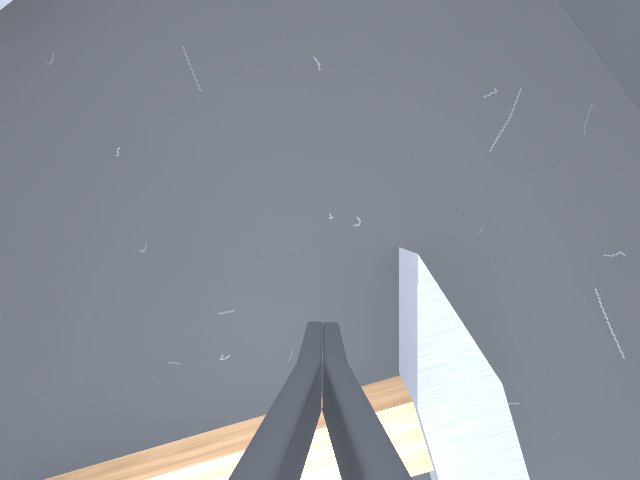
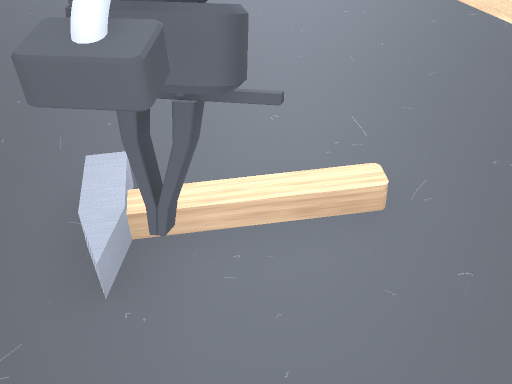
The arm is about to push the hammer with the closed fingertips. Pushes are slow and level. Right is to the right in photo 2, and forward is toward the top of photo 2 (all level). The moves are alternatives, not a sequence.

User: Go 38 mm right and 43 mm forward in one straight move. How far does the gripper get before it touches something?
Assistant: All the way

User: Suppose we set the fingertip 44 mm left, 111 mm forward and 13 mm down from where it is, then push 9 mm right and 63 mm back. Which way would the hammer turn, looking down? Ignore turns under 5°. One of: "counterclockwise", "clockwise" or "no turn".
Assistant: no turn

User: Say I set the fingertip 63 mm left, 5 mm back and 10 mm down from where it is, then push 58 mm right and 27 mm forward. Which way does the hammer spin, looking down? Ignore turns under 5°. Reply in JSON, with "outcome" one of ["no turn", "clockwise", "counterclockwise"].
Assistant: {"outcome": "counterclockwise"}

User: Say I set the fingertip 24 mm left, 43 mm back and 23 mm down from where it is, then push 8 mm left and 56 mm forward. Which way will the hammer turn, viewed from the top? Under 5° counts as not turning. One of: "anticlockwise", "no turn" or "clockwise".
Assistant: clockwise

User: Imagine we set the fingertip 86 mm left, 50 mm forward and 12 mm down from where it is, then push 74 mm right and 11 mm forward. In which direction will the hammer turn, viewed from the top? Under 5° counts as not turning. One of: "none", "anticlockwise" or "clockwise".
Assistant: clockwise

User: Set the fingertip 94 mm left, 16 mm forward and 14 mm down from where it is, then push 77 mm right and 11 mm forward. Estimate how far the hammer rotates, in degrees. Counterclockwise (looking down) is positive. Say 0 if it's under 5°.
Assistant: 28

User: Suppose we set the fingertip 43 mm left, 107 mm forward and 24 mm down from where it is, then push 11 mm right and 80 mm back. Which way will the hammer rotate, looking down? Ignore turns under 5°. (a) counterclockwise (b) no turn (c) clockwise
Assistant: b

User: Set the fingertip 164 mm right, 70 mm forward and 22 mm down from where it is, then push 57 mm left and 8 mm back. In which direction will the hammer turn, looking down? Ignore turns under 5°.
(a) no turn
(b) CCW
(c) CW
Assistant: a
